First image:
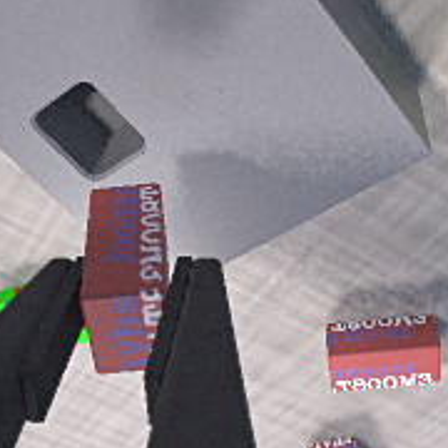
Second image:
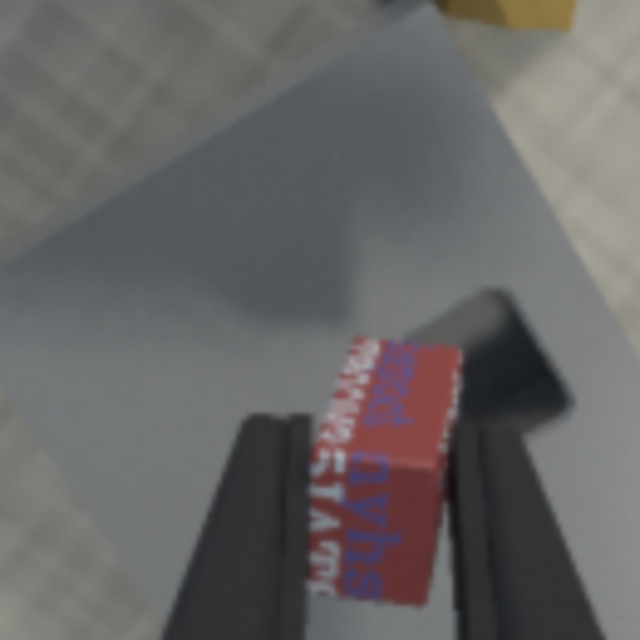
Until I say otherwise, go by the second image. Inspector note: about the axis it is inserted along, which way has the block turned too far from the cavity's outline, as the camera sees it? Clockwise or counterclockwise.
clockwise
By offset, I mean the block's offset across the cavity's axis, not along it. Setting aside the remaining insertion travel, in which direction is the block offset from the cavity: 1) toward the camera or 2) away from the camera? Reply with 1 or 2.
1
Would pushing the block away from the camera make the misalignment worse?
No
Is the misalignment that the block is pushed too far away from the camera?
No
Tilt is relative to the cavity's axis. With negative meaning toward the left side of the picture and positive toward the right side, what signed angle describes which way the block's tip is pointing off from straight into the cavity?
+9.4°
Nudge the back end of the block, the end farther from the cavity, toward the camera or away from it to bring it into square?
Toward the camera
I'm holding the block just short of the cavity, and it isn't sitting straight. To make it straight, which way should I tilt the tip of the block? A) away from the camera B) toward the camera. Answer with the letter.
A
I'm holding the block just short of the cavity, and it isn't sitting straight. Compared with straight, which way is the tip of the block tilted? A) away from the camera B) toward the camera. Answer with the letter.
B
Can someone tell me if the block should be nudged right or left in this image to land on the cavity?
It should be nudged right.
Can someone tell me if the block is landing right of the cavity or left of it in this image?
It's landing left of it.
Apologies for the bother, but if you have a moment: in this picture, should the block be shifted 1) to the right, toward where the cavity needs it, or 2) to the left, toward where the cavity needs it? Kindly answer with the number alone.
1
